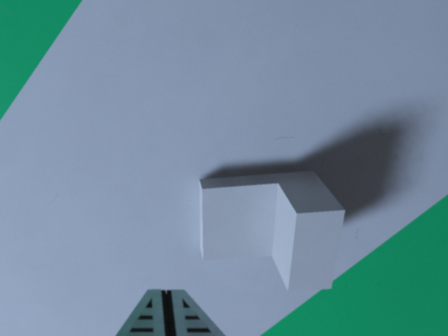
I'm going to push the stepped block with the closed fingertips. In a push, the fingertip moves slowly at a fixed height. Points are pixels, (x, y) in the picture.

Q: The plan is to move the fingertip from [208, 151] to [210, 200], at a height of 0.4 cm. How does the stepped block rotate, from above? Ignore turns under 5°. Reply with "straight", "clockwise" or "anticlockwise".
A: anticlockwise
